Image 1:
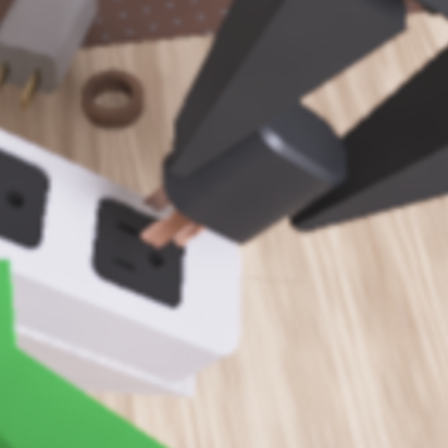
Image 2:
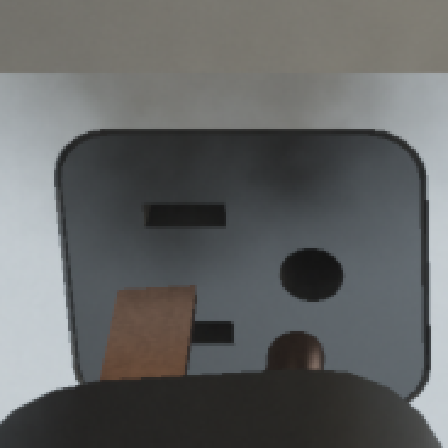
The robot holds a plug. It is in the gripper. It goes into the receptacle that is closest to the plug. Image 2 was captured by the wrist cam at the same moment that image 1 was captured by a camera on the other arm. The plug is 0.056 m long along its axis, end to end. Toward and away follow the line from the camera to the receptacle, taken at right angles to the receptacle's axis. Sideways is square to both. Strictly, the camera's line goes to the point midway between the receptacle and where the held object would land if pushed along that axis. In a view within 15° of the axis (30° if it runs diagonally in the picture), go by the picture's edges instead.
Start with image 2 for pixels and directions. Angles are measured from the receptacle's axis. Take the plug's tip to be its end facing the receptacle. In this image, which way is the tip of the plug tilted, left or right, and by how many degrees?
Left, 4 degrees
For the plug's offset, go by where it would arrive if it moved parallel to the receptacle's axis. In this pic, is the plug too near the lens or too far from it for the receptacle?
Too near
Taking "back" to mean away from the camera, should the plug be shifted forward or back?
back
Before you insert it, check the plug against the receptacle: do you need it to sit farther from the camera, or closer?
Farther
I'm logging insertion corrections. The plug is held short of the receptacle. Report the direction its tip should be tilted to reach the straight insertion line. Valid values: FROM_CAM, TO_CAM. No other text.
TO_CAM
